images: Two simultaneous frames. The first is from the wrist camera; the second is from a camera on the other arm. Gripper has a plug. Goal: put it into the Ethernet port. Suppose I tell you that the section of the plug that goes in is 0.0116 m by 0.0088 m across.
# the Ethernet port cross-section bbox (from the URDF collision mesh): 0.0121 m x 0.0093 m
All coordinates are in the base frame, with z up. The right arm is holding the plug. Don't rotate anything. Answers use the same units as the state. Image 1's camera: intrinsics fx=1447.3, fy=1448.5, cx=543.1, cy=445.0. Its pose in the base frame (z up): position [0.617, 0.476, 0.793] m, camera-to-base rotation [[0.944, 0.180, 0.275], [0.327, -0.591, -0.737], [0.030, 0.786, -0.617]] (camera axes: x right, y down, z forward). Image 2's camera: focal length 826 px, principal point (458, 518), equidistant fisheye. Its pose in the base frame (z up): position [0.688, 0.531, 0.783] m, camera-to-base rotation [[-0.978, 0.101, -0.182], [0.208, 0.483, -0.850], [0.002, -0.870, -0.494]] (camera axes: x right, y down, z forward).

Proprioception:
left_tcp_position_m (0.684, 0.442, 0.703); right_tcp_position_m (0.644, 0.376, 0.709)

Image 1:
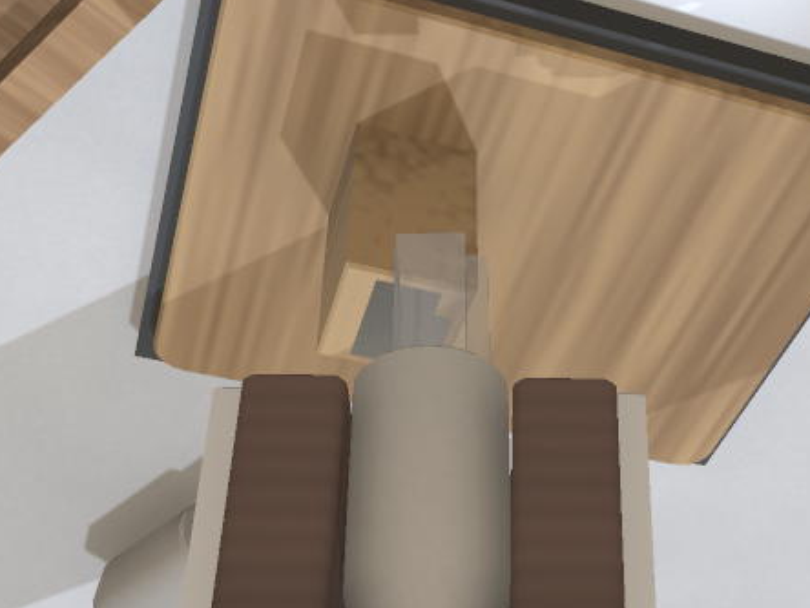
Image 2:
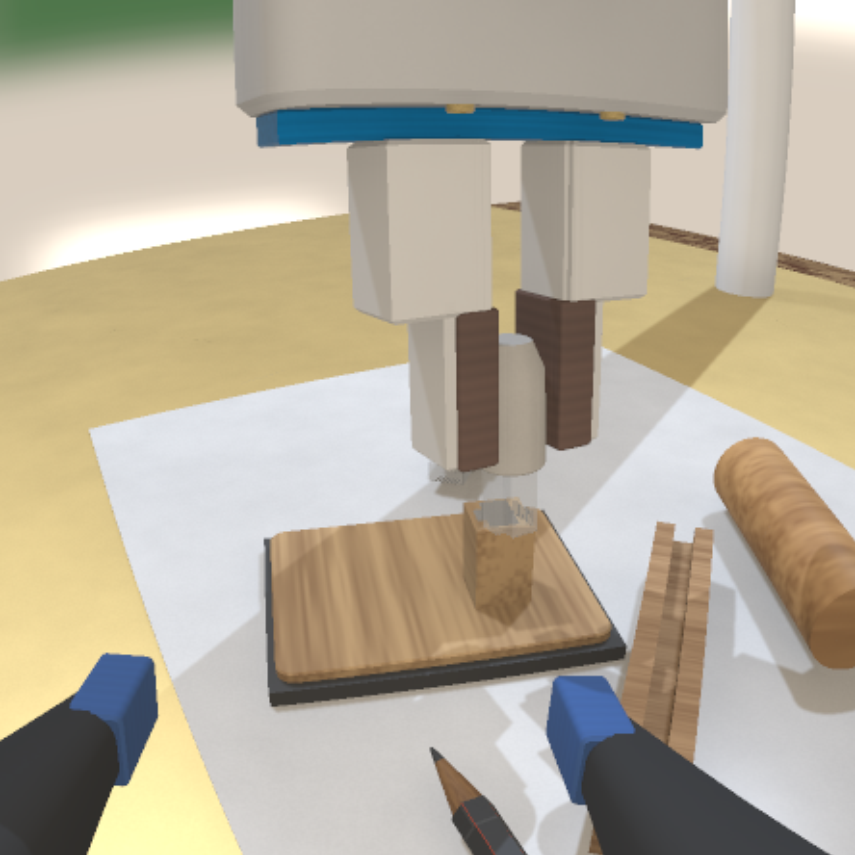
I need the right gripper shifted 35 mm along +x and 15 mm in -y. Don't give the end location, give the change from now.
(0.035, -0.015, 0.000)
